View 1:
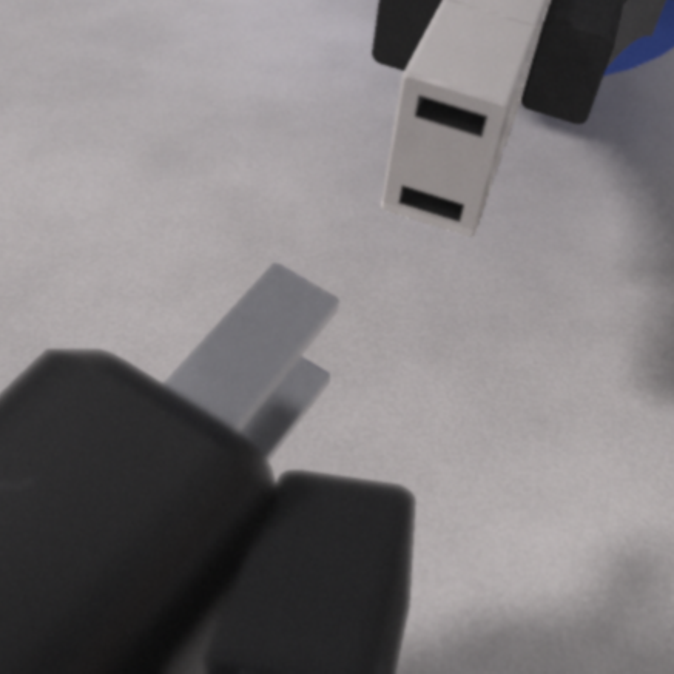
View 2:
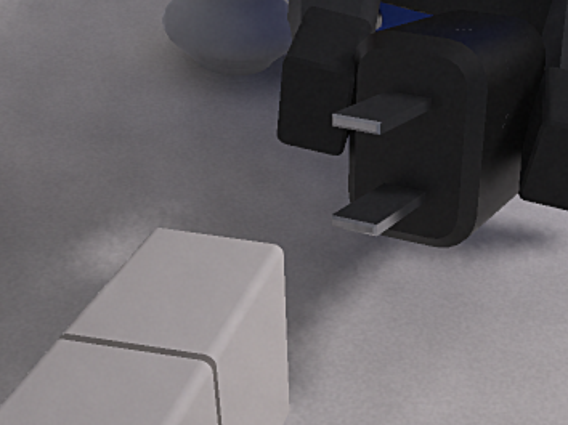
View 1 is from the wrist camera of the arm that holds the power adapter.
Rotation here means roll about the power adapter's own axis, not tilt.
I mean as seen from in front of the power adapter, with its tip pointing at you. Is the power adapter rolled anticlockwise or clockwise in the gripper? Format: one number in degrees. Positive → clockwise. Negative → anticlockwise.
-9.9

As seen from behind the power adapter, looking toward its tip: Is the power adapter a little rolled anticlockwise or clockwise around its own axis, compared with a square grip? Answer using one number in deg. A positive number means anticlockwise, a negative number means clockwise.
-9.9
